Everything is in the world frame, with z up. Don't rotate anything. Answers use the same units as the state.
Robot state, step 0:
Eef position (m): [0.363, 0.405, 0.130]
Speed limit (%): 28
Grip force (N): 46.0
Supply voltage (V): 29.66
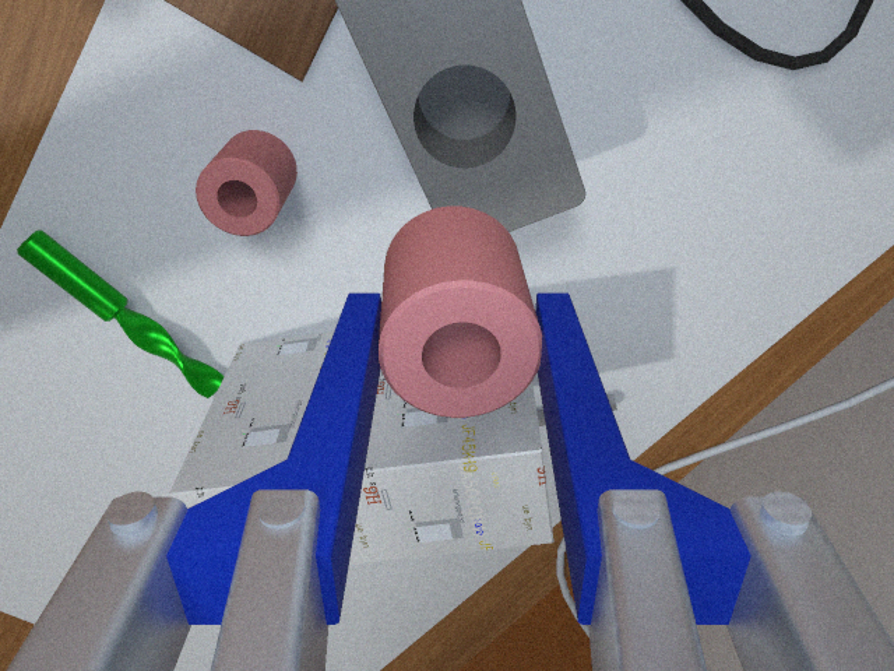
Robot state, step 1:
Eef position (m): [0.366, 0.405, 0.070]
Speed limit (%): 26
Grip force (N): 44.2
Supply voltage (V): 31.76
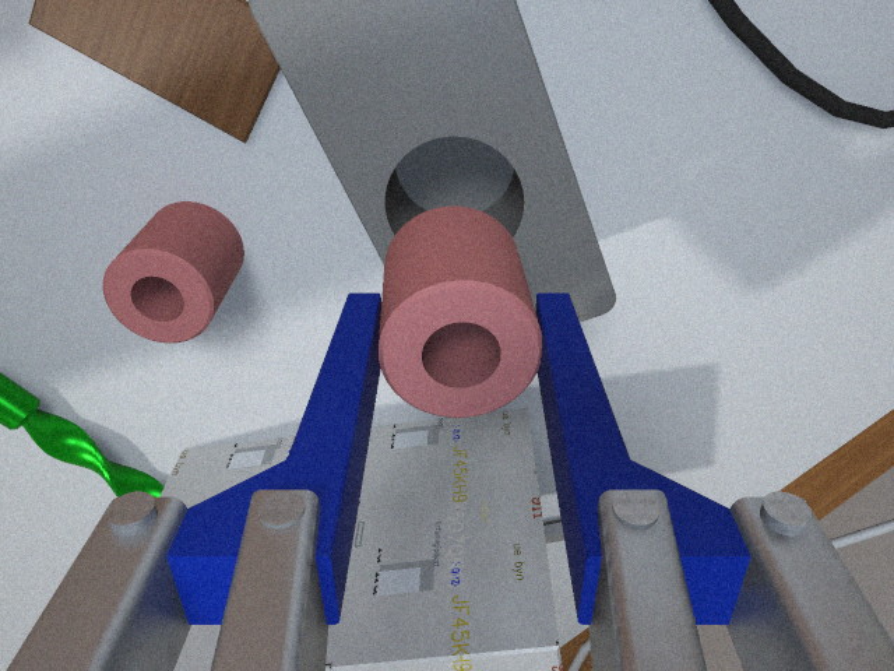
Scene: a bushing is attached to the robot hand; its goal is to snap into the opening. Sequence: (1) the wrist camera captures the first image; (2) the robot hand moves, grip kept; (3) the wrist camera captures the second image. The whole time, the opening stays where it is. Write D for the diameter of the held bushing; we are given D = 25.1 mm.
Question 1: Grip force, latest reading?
44.2 N
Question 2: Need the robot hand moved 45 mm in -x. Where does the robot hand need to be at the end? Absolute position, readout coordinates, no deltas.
[0.321, 0.405, 0.070]
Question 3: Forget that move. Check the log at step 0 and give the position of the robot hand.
[0.363, 0.405, 0.130]
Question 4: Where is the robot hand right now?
[0.366, 0.405, 0.070]
